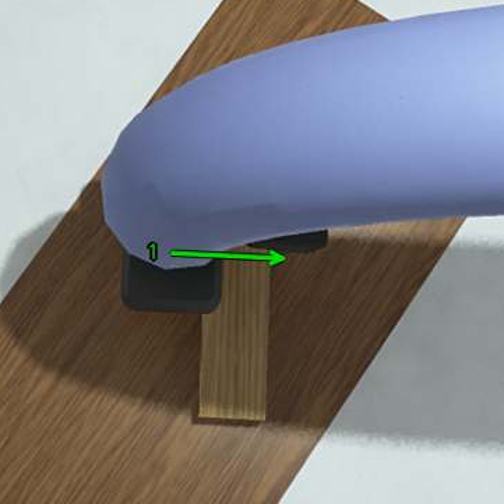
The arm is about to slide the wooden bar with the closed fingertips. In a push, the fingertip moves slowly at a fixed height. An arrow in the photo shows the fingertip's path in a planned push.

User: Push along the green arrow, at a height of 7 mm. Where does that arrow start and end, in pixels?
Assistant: From (172, 253) to (282, 258)

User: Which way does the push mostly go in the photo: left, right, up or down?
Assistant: right

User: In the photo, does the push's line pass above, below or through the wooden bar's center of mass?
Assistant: Above it

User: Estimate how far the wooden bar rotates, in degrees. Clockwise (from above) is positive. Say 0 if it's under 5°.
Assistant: 40
